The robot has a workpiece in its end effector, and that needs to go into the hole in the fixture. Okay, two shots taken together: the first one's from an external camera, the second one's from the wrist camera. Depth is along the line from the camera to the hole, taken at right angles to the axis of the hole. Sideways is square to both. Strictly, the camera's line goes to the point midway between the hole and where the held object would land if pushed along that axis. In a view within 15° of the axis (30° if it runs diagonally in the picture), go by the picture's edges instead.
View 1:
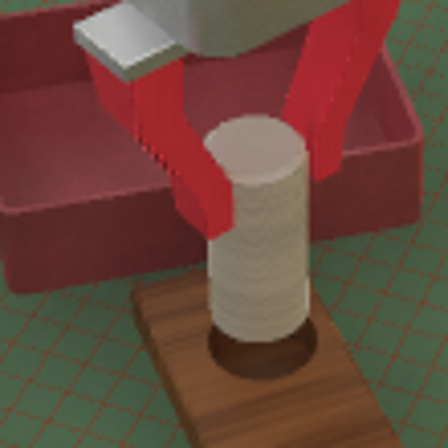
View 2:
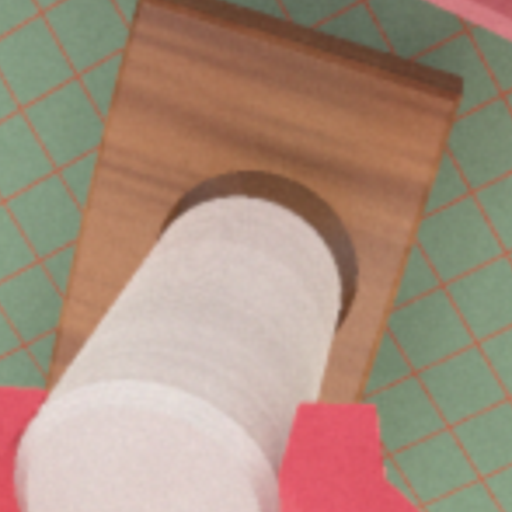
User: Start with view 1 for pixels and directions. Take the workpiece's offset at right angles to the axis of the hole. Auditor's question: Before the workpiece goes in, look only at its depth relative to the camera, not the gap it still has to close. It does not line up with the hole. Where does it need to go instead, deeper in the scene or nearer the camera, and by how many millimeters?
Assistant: Nearer the camera, 1.5 mm
